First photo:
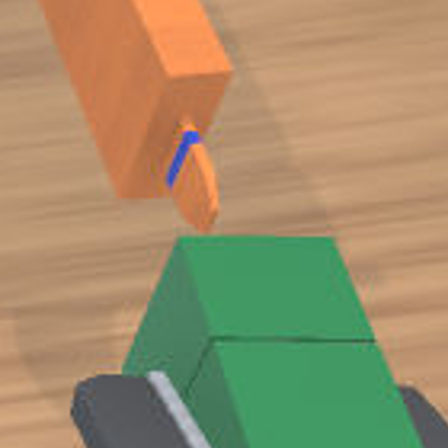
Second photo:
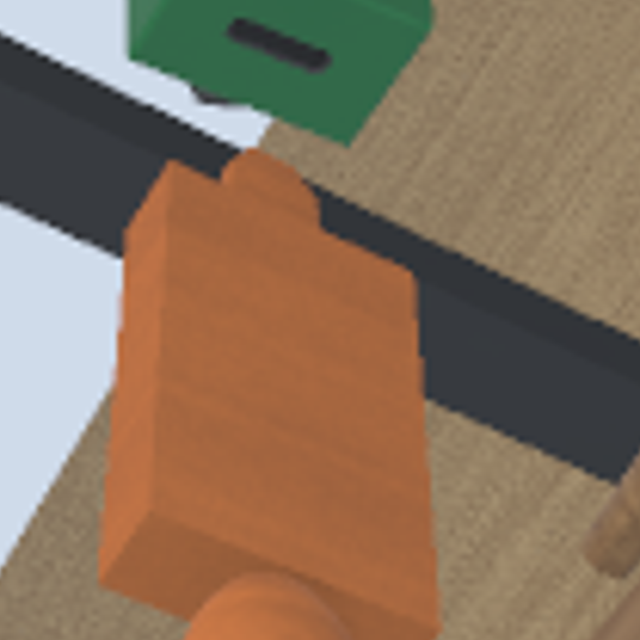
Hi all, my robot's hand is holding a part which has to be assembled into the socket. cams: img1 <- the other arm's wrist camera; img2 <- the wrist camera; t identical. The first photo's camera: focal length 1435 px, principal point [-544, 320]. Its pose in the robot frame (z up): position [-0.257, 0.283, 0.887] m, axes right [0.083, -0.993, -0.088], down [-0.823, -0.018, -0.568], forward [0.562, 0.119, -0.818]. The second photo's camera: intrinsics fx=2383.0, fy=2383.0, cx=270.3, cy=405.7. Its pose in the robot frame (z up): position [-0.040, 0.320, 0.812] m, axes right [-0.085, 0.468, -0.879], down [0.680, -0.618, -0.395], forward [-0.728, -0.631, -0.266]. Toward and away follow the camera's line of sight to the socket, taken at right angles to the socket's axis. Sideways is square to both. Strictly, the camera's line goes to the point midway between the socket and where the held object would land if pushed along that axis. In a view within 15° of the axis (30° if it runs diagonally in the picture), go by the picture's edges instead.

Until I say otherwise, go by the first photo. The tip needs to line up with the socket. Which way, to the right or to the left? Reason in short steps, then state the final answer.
Tip at [210, 221], socket at [219, 303]
Gap along the axis ≈ 10.4 mm
Pushed straight in, it lands at [239, 303]
Its miss has a component of 18.9 px to the right
Scale that way ≈ 12.59 px/mm
Offset = 18.9 / 12.59 = 1.5 mm
Final answer: left
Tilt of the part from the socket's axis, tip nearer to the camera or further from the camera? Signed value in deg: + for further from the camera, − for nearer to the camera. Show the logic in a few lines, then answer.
Tip at [210, 221]
30 mm back along its center line: [115, 9]
If it were straight, that would be at [140, 25]
The difference has a component of 25.3 px nearer to the camera
At about 7.1 px/mm, that's 25.3 / 7.1 = 3.6 mm
Its back end leans asin(3.6 / 30) = 7° that way, so its tip points further from the camera
Final answer: 7
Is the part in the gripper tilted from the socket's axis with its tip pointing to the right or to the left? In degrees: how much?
3° right
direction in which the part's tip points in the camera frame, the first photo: [0.02, 0.80, -0.60]
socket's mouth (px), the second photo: [279, 46]
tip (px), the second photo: [270, 159]
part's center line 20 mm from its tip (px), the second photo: [270, 338]
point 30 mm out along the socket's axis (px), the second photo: [288, 348]
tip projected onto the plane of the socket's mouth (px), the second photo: [268, 64]
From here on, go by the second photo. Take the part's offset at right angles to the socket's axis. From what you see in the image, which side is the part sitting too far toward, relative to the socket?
The left
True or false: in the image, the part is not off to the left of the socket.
False
